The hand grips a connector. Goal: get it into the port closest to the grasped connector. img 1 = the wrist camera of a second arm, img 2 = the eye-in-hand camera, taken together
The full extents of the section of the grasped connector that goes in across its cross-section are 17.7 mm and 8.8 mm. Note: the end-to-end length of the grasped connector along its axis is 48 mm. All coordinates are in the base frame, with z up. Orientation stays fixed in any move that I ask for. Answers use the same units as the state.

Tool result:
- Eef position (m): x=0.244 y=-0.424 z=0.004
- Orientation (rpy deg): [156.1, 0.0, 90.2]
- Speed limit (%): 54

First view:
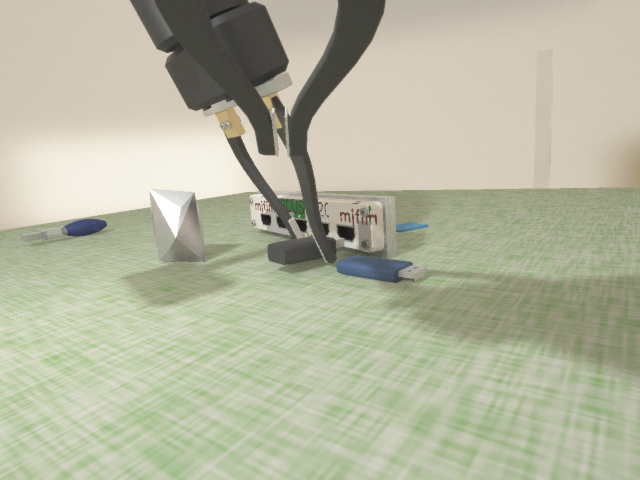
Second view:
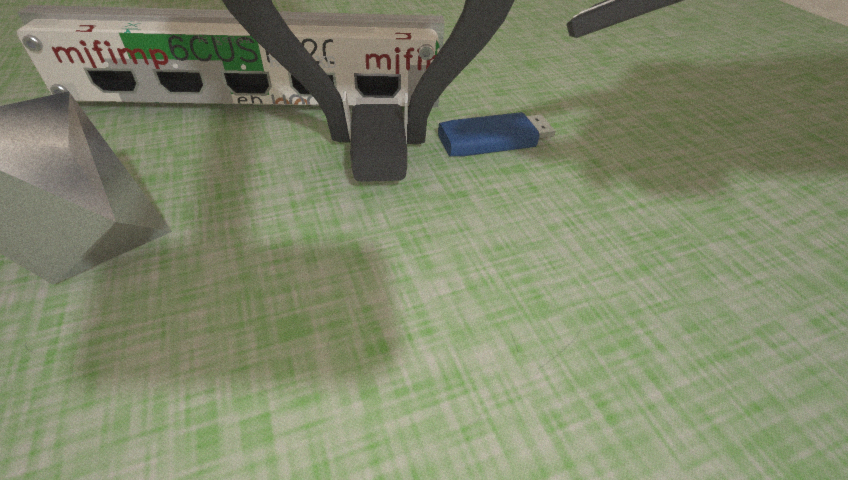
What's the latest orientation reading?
[156.1, 0.0, 90.2]
